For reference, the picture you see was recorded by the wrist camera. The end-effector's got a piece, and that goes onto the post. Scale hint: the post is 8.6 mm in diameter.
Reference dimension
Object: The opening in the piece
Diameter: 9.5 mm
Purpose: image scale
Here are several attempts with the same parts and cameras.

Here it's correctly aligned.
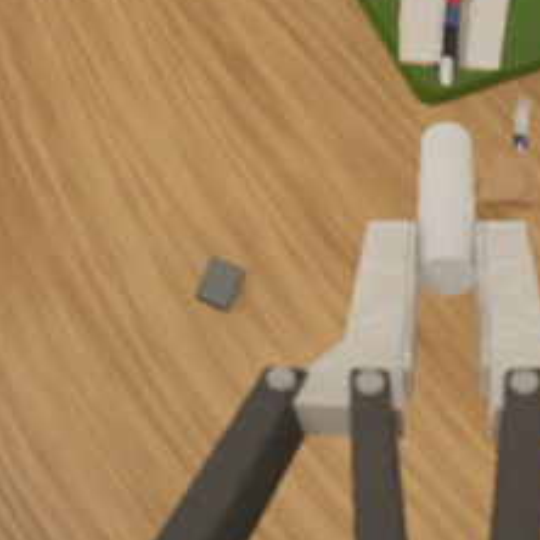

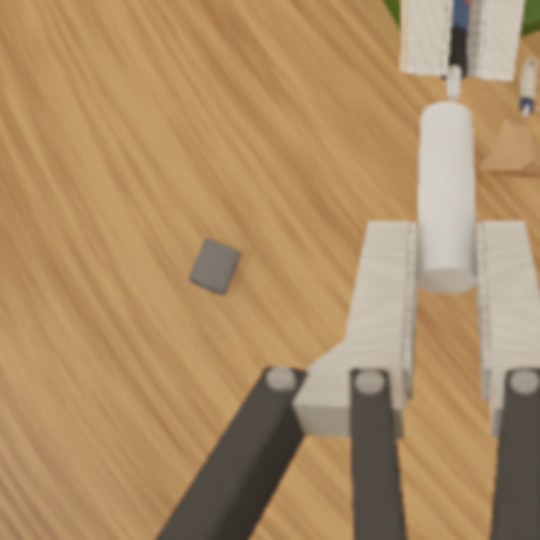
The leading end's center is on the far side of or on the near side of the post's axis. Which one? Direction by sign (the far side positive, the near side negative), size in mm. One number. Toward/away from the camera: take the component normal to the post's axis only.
-0.1

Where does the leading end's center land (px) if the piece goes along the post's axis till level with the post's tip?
[446, 97]
